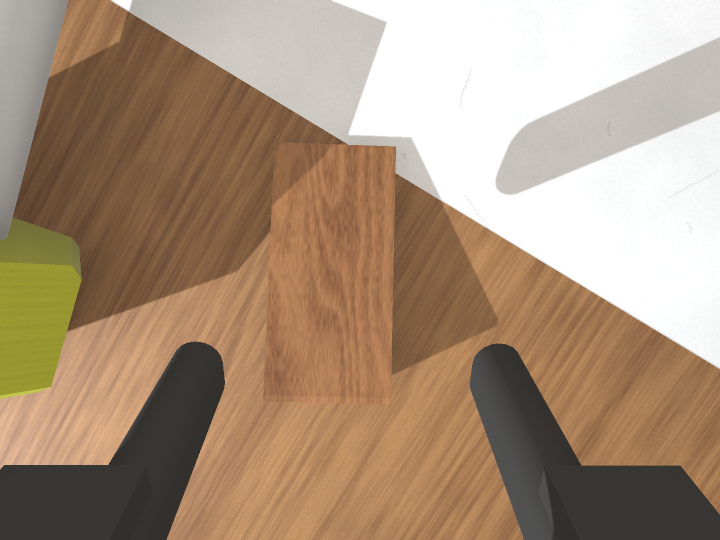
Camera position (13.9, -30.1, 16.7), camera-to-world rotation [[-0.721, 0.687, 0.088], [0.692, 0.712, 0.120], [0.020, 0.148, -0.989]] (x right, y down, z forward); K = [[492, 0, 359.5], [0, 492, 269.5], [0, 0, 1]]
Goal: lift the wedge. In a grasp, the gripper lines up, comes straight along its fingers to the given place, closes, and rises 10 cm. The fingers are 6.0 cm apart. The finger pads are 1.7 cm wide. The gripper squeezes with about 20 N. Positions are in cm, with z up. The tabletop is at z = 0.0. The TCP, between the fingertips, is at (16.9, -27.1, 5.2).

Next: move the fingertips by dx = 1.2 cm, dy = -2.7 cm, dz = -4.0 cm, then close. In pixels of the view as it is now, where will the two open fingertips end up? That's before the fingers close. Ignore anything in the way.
(168, 292) and (356, 293)

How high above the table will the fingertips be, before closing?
1.2 cm

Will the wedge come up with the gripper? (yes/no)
no
